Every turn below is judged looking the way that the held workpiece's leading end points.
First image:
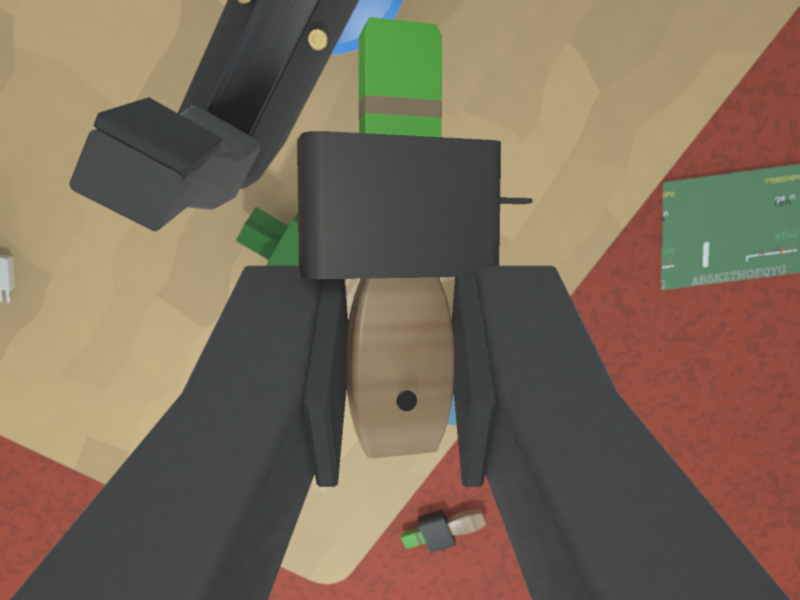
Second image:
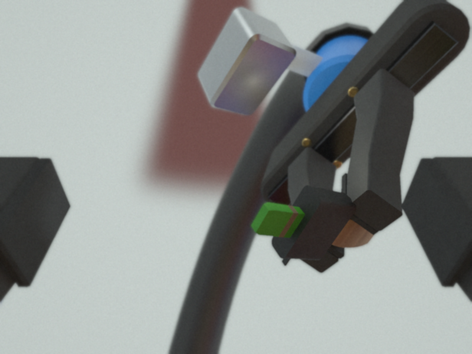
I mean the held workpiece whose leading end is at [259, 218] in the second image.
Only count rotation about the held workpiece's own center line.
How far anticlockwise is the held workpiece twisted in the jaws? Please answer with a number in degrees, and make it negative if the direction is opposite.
-16

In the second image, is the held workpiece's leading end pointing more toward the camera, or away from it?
toward

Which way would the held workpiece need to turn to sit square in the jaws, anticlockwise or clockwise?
anticlockwise
